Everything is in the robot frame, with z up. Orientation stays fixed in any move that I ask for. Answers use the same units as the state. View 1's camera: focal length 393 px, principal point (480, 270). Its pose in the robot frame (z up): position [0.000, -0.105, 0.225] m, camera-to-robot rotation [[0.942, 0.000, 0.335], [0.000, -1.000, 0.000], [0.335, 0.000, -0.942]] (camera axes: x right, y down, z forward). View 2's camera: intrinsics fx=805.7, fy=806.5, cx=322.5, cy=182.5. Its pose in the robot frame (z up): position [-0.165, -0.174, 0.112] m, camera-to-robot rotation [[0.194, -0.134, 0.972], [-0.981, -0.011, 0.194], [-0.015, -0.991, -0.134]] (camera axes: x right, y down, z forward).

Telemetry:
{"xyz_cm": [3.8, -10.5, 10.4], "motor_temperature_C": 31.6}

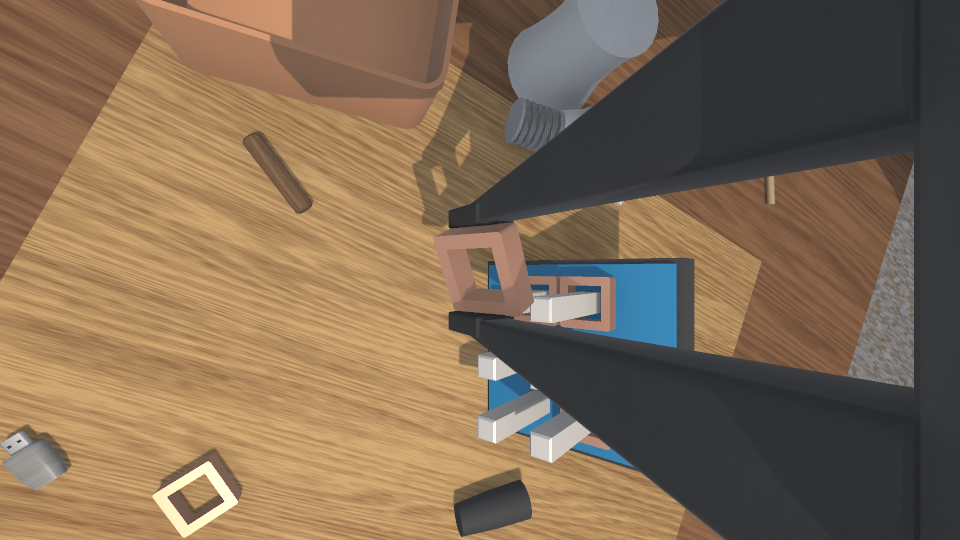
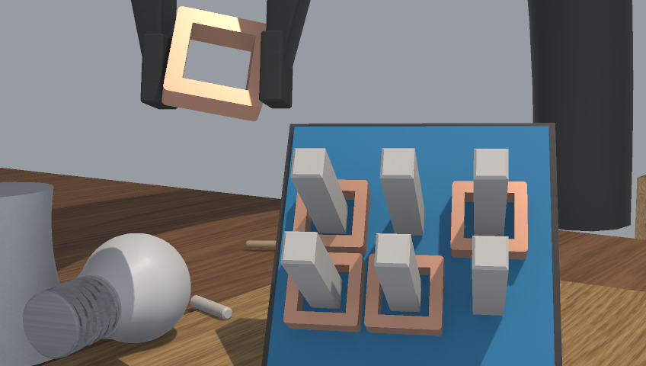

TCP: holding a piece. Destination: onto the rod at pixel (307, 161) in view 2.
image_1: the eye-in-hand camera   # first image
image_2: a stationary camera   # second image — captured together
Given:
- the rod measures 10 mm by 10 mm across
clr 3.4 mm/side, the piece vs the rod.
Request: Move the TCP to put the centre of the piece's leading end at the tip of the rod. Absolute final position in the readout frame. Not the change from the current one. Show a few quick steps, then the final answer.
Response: Now at [3.8, -10.5, 10.4]
Move by [3.2, -1.8, -2.7]
x: 3.8 + 3.2 = 7.0
y: -10.5 - 1.8 = -12.3
z: 10.4 - 2.7 = 7.7
So: [7.0, -12.3, 7.7]
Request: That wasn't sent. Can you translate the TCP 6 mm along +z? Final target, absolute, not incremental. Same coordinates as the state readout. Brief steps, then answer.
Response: Now at [3.8, -10.5, 10.4]
Move by [0.0, 0.0, 0.6]
x: 3.8 + 0.0 = 3.8
y: -10.5 + 0.0 = -10.5
z: 10.4 + 0.6 = 11.0
So: [3.8, -10.5, 11.0]
